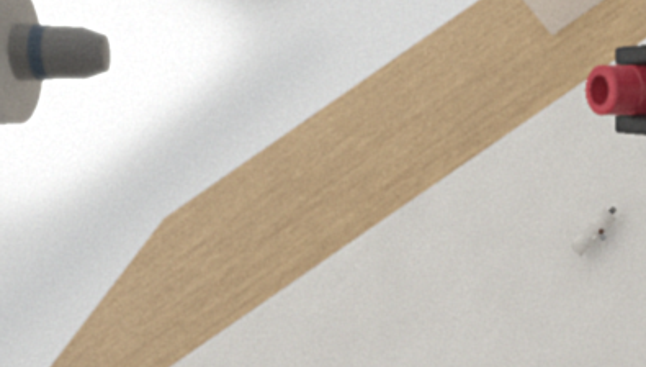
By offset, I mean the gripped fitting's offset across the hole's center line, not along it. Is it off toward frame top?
Yes
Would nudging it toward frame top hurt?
Yes
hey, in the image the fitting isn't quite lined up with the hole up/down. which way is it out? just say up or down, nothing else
up
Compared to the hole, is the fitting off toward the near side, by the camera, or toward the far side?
Toward the near side, 2.0 mm.
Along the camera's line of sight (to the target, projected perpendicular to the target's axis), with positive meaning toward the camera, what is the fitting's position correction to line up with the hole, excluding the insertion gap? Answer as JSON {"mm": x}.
{"mm": -2.0}
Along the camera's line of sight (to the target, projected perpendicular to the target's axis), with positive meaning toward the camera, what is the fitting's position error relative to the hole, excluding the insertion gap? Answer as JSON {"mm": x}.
{"mm": 2.0}
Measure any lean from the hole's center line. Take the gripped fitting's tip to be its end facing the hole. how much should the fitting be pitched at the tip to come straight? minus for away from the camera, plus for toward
-7°
